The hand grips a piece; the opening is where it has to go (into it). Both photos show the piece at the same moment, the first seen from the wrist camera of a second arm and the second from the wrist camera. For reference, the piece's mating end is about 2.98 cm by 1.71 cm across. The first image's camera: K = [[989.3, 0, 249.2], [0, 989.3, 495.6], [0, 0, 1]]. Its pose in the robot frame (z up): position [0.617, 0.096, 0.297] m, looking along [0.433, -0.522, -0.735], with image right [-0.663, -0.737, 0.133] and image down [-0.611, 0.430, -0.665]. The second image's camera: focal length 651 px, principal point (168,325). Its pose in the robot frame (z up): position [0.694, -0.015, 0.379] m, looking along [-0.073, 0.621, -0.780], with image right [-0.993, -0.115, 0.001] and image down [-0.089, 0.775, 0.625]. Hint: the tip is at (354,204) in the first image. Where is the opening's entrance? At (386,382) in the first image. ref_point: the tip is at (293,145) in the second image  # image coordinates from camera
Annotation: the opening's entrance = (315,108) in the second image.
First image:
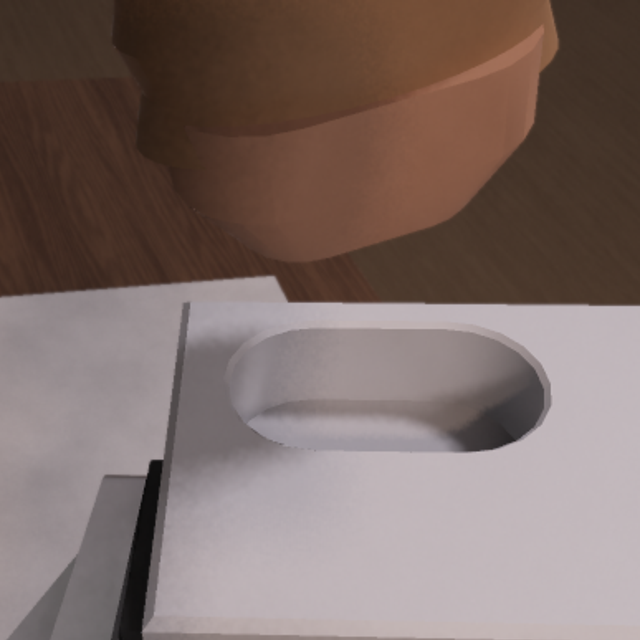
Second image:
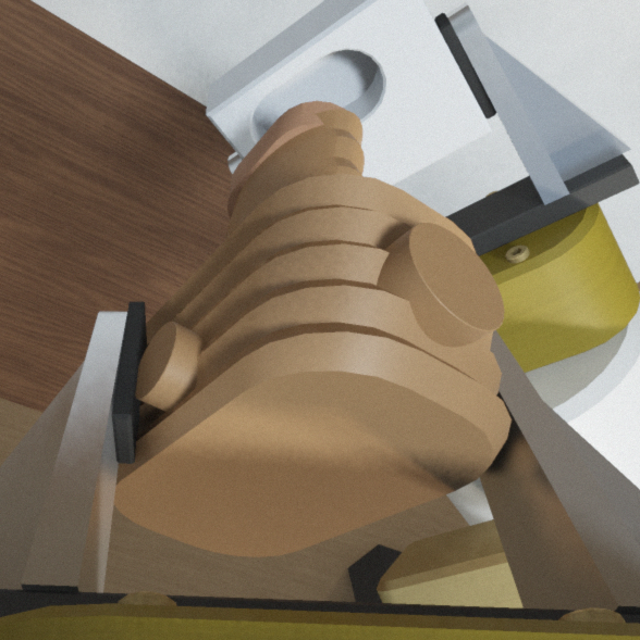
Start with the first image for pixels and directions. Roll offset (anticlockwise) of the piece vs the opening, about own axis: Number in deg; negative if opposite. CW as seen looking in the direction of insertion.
20
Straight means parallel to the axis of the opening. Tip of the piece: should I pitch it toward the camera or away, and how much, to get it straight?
Toward, 3°
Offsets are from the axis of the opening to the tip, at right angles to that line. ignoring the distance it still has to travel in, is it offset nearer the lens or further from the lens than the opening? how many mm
further from the lens, 3.2 mm
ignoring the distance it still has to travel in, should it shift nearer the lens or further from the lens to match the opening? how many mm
nearer the lens, 3.2 mm
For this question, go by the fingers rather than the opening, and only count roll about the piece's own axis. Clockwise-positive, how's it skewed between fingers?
+31°
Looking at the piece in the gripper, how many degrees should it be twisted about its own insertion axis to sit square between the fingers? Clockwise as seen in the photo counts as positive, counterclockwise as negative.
-31°
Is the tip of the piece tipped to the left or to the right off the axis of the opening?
Right
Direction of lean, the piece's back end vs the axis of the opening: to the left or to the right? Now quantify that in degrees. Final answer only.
6 degrees left
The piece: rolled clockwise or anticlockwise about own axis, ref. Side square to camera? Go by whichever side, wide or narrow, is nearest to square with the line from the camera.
Anticlockwise
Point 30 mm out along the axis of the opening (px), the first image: (423,75)
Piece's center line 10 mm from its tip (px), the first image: (349,93)
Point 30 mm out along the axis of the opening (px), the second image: (325,182)
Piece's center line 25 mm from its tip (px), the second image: (289,228)
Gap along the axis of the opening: 17.0 mm
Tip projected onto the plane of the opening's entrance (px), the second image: (290,106)
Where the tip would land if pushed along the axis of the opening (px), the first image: (342,356)
